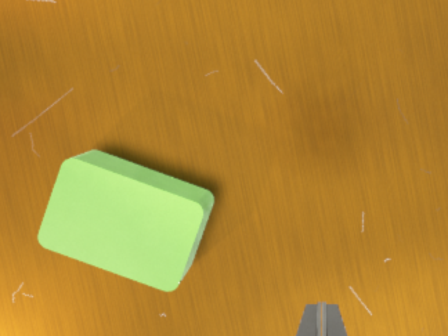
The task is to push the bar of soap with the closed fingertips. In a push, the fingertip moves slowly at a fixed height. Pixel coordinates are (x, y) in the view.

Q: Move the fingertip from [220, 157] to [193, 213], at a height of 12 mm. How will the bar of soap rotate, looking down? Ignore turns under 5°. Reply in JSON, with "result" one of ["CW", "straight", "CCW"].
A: {"result": "CW"}
